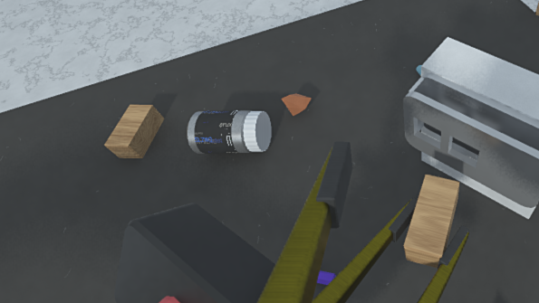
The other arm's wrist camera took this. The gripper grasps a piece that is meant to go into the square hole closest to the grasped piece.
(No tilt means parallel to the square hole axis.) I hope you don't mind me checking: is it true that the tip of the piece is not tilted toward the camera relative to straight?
Yes
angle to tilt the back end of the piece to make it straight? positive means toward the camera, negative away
-4.5°
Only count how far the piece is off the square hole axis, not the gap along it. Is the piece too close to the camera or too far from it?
Too far
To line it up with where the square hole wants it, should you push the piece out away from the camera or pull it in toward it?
Pull in
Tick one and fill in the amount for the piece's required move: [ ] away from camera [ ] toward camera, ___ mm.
Toward camera, 7 mm
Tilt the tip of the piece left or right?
Right
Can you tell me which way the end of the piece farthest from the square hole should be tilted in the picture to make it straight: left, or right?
Left
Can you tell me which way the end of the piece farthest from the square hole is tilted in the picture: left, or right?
Right
